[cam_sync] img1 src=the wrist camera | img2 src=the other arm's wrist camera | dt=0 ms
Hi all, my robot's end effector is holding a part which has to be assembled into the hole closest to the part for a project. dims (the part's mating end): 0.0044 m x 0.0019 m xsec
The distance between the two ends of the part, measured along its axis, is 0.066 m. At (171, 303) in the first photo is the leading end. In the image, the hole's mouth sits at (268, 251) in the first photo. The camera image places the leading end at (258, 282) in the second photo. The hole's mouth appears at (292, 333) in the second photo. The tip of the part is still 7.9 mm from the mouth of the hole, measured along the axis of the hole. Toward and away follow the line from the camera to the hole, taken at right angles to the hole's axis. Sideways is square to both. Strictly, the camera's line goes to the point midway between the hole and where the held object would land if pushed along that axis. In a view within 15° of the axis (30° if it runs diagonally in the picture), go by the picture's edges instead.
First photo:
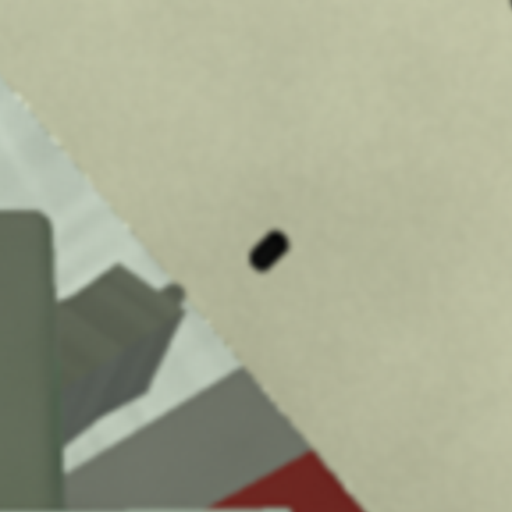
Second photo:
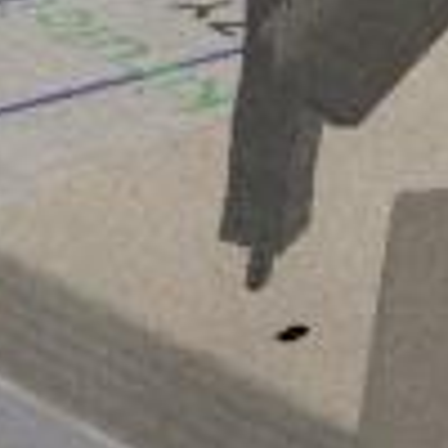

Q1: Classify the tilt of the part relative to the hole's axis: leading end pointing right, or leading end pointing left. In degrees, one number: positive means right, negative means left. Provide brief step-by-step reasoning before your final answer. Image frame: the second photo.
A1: Leading end at (258, 282)
20 mm back along its center line: (280, 111)
If it were straight, that would be at (273, 110)
The difference has a component of 6.4 px right
At about 9.89 px/mm, that's 6.4 / 9.89 = 0.6 mm
Its rear end leans asin(0.6 / 20) = 2° that way, so its leading end points left
Final answer: -2
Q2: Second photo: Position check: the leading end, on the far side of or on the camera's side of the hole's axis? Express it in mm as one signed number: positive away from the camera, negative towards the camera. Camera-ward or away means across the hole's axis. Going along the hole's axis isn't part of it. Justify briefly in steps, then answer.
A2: The second photo: leading end at (258, 282), hole at (292, 333)
The first photo: leading end at (171, 303), hole at (268, 251)
Let g be the gap along the axis, d the offset away from the second photo's camera, and s the offset to the right in the second photo
s ≈ -4.2 mm
In the second photo it looks 5.1 mm out along the axis: 0.86 g + 0.51 d + 0.01 s = 5.1
In the first photo it looks 9.0 mm out along the axis: 0.59 g - 0.54 d - 0.6 s = 9.0
Solving: g = 7.9 mm, d = -3.3 mm
Final answer: -3.3
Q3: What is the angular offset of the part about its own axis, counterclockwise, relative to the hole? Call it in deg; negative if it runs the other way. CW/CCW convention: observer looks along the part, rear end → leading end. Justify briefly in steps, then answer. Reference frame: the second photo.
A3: Across its leading end, its midline runs from (250, 279) to (266, 284)
Matched to the hole, that would run from (251, 278) to (264, 285)
So it's rolled about 17° counterclockwise
Final answer: 17
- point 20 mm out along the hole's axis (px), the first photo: (136, 328)
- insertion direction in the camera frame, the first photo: [0.63, -0.31, 0.71]
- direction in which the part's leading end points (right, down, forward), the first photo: [0.60, -0.32, 0.73]
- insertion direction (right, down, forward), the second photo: [-0.11, 0.86, 0.50]
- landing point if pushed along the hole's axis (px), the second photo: (252, 345)
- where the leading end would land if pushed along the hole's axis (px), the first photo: (221, 274)
